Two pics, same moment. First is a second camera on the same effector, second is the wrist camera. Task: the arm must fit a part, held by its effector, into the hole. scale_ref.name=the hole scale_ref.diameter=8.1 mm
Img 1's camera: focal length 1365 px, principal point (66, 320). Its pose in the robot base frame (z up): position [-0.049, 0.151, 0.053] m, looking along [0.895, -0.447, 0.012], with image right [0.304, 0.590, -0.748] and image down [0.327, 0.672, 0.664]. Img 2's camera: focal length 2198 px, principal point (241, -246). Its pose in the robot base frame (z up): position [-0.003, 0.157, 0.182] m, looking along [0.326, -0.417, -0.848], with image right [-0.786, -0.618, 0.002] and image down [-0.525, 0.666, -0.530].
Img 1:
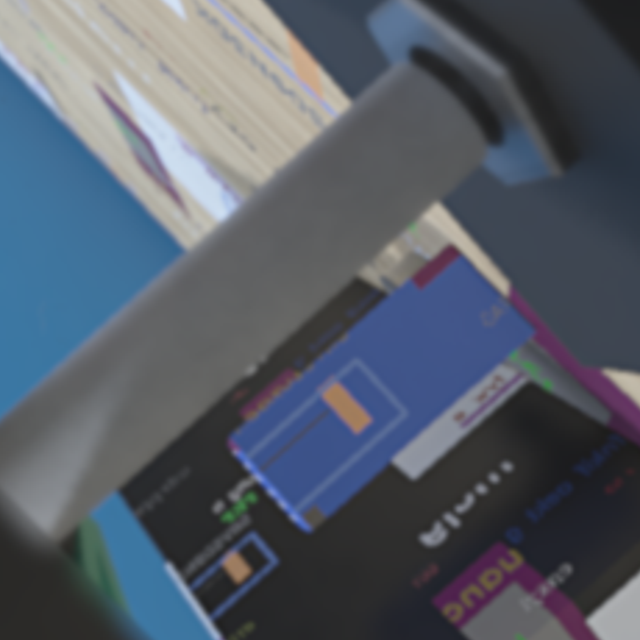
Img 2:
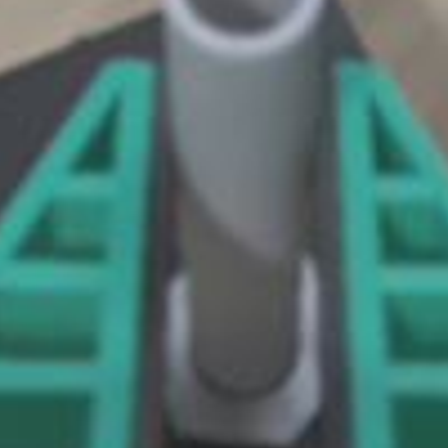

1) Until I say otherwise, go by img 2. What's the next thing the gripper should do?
It's lined up and straight, so push it straight in.
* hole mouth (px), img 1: (455, 96)
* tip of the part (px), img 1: (440, 112)
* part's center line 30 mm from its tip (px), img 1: (65, 448)
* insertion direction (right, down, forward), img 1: [0.75, -0.66, -0.01]
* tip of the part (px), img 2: (244, 337)
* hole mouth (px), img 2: (245, 342)
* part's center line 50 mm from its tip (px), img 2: (243, 39)
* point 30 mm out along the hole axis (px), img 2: (246, 188)
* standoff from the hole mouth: 1.3 mm
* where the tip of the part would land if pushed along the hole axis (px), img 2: (244, 343)
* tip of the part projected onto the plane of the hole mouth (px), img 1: (456, 97)
